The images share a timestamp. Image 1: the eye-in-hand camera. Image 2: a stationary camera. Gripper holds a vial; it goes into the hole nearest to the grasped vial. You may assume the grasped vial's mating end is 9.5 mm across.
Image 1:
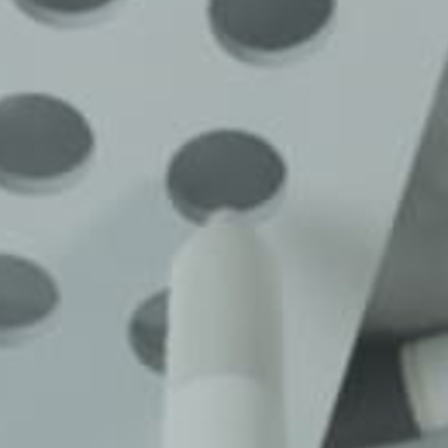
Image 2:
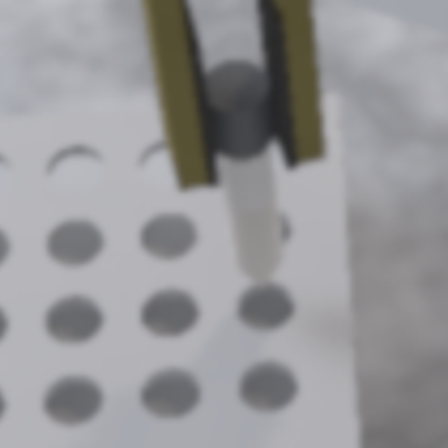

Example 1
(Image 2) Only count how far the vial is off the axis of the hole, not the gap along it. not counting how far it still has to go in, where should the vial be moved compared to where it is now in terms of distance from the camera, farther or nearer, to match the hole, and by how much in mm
nearer, 0.6 mm
